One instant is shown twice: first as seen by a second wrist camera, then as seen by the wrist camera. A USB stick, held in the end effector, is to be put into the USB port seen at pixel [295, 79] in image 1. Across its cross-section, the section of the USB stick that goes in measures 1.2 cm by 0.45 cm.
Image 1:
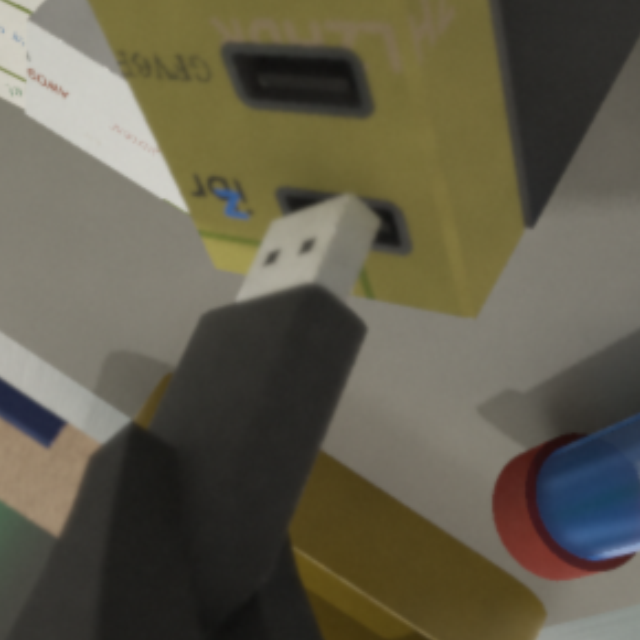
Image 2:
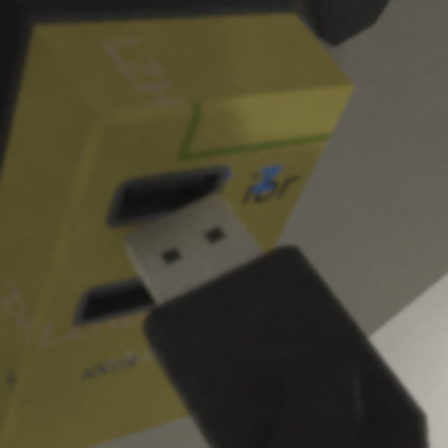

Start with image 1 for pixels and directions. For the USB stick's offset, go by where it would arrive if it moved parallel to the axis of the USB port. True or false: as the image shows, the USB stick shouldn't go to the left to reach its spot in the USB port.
False
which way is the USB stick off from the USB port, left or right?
right
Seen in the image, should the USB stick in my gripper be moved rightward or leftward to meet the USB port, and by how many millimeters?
Leftward, 9.8 mm
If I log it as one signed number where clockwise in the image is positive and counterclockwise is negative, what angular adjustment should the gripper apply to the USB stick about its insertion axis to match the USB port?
26.0°
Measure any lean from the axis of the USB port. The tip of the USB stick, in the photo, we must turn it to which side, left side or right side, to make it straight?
right
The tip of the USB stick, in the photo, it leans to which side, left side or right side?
left
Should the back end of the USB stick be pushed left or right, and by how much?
Left, 8.5°
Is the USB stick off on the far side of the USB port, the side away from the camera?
Yes
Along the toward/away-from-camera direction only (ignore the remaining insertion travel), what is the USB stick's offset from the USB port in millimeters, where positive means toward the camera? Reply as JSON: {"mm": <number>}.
{"mm": -11.1}
